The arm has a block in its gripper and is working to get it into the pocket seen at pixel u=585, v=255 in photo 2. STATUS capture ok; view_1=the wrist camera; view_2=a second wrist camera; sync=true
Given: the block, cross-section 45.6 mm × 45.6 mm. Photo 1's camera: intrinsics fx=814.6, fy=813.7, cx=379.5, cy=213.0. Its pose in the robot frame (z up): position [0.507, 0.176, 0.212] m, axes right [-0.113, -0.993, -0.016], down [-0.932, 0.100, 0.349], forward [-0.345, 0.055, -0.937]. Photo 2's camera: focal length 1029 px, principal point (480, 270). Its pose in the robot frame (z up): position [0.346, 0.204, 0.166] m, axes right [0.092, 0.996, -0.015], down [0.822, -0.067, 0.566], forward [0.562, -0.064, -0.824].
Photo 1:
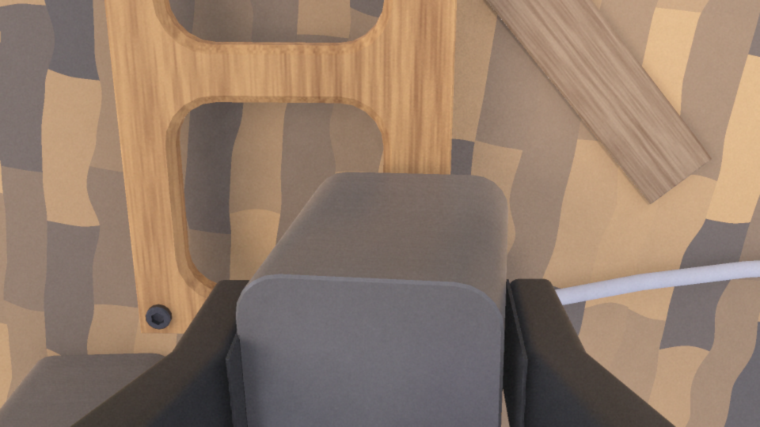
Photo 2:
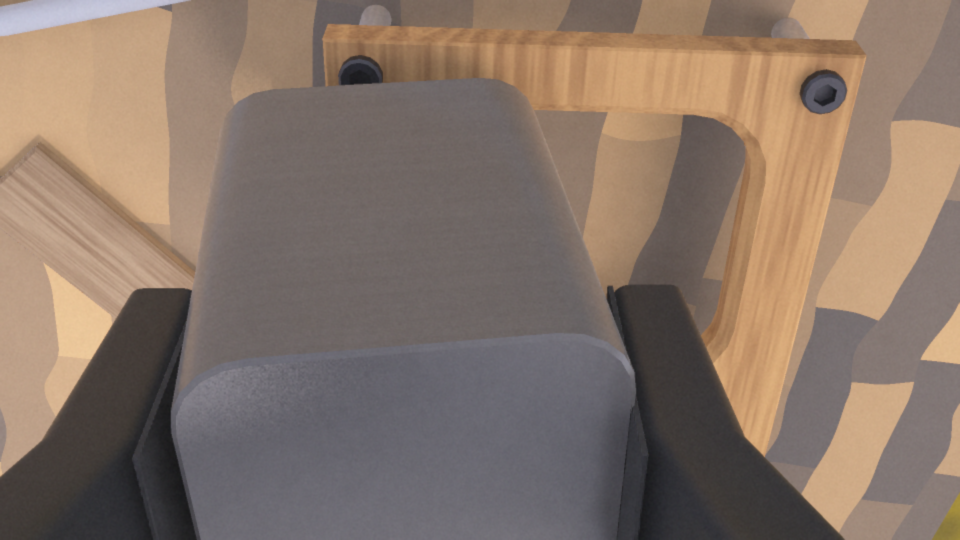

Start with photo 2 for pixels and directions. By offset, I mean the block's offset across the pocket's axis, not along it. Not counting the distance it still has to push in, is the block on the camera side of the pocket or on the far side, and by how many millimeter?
On the camera side, 12.0 mm.
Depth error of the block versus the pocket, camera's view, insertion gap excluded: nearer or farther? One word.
nearer
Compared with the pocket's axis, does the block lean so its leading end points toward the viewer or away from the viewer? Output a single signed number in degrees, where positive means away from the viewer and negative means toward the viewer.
0
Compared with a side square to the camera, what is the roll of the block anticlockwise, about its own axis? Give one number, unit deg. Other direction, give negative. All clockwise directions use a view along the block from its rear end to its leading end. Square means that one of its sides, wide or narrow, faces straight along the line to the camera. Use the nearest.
-2
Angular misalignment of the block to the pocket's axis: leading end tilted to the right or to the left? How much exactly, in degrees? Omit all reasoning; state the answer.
Left, 8°
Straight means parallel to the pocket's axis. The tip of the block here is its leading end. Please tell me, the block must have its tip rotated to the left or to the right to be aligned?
To the right.
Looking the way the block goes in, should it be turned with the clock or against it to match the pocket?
With it
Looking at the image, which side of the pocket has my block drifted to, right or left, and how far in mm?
Left, 31.8 mm
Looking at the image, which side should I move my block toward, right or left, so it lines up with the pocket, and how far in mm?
Right, 31.8 mm
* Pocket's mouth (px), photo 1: (280, 205)
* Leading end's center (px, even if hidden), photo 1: (410, 263)
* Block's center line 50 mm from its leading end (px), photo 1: (377, 371)
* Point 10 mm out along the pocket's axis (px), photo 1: (275, 219)
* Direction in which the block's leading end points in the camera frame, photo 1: [0.16, -0.34, 0.93]
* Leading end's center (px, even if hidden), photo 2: (386, 220)
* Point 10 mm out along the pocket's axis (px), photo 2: (589, 290)
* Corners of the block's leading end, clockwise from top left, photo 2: (215, 94), (534, 76), (526, 323), (256, 345)
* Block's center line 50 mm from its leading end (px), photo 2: (408, 453)
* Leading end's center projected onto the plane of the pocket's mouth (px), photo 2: (391, 190)
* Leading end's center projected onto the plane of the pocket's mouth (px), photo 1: (409, 248)
